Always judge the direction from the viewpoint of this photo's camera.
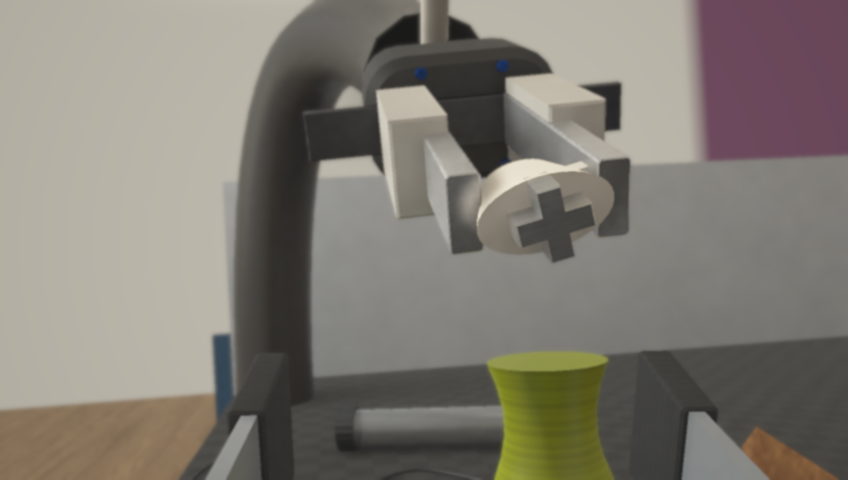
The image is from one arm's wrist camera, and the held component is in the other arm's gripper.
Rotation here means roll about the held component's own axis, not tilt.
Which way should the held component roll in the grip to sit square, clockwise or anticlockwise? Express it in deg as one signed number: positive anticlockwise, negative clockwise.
-11.2
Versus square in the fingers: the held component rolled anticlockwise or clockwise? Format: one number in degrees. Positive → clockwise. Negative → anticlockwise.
-11.2
